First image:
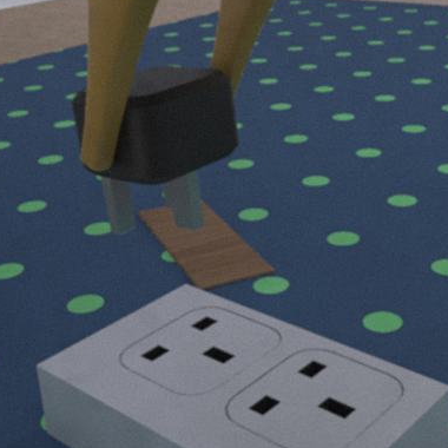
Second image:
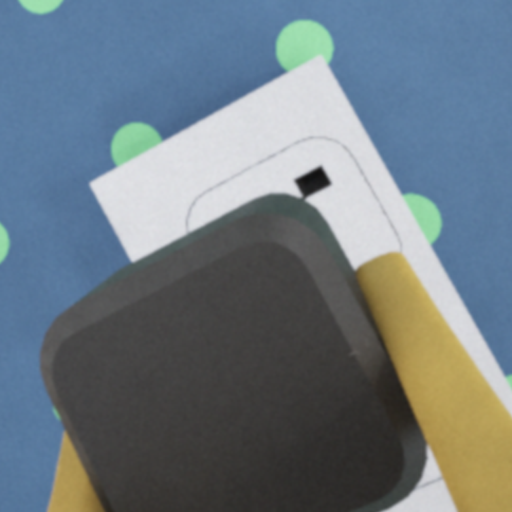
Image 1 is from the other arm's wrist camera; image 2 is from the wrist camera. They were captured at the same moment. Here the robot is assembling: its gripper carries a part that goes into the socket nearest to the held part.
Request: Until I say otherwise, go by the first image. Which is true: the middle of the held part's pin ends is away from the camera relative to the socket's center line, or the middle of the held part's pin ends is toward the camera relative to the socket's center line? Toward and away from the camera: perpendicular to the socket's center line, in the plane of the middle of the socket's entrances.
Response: toward
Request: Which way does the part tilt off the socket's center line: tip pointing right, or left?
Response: right
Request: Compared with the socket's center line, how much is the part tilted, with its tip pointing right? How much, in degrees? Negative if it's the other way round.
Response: +3
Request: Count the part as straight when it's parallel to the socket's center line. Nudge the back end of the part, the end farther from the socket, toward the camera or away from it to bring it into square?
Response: Toward the camera
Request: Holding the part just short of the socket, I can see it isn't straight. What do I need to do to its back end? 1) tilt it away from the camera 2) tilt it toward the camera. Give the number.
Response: 2
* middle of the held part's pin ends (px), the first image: (172, 223)
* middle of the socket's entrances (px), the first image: (201, 347)
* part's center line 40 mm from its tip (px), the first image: (152, 92)
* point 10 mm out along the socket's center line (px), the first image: (198, 319)
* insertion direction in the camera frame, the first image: [0.05, 0.94, 0.33]
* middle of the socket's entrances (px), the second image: (291, 238)
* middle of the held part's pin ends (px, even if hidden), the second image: (258, 301)
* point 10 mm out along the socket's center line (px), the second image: (291, 249)
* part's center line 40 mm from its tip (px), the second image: (223, 398)
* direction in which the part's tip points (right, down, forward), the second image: [0.20, 0.02, 0.98]
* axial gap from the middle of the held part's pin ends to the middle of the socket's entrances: 44.1 mm
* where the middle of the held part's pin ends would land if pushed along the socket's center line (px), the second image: (268, 239)
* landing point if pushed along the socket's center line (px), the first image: (185, 351)
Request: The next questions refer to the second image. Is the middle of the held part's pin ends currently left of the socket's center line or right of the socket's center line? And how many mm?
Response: left, 5.4 mm
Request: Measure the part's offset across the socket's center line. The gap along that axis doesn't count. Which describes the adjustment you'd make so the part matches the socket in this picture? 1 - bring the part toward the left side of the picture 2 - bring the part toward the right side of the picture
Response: 2
